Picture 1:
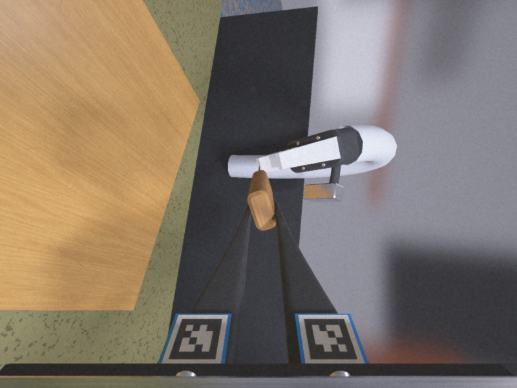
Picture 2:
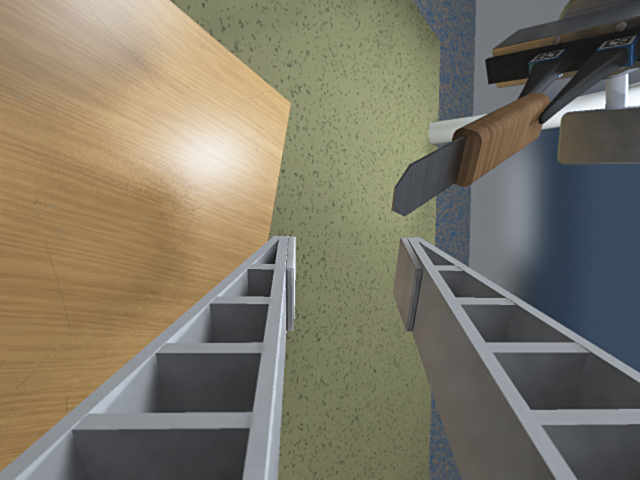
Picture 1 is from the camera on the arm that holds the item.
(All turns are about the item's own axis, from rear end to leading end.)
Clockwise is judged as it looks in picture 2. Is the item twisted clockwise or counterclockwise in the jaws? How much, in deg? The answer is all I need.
Clockwise, 18 degrees
